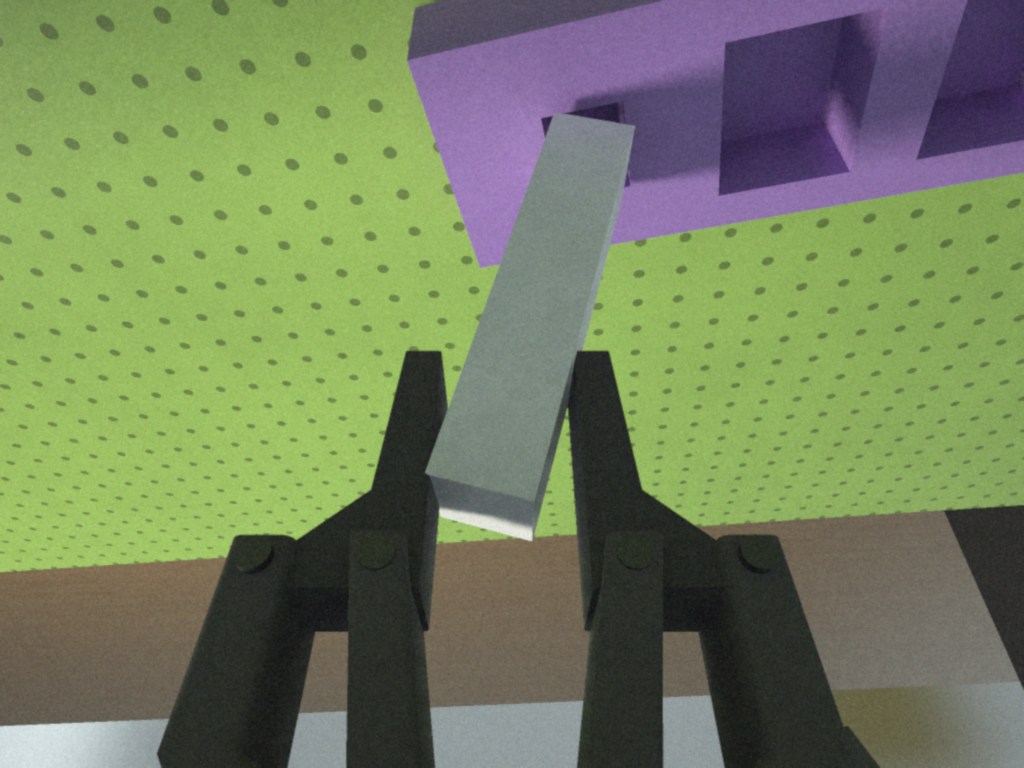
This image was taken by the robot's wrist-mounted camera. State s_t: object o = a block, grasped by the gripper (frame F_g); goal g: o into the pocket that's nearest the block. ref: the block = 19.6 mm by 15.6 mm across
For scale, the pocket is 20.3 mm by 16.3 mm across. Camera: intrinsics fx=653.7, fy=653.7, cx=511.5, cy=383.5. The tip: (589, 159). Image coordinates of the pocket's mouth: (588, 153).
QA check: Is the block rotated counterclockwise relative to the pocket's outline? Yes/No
No
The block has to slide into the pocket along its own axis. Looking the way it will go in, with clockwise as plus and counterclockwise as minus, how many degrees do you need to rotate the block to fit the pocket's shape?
-12.4°
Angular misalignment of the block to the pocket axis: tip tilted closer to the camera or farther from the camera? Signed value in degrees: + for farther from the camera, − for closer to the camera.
-3.9
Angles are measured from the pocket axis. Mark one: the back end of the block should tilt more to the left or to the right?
right
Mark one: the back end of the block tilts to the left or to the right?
left
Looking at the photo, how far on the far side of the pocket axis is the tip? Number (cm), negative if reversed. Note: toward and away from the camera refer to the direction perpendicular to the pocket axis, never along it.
-0.1
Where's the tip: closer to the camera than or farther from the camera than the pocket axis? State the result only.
Closer
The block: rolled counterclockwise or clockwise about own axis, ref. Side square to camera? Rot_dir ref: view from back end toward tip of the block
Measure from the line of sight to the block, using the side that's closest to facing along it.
Counterclockwise
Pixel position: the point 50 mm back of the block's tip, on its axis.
(527, 363)
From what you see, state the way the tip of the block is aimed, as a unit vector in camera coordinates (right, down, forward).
[0.26, -0.85, 0.46]
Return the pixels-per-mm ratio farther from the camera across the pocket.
4.1
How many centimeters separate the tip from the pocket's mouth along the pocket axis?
0.4 cm
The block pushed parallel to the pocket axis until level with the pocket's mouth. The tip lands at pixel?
(588, 148)
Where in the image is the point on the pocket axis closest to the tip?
(589, 164)
